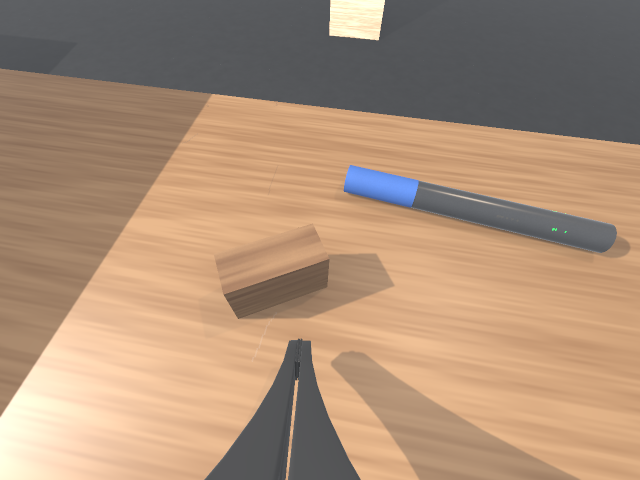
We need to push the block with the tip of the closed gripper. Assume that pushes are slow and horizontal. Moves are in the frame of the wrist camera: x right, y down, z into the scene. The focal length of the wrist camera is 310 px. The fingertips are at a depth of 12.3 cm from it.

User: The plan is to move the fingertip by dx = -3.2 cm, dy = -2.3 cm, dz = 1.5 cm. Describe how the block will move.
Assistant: It slides, and turns clockwise by about 25° (seen from above).

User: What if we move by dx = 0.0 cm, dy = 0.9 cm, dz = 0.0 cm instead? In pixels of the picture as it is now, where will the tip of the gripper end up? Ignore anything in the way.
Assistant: (300, 369)

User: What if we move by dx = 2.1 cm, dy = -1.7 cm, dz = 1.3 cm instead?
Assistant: (350, 297)

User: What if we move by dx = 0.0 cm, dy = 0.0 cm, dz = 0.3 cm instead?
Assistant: (300, 345)
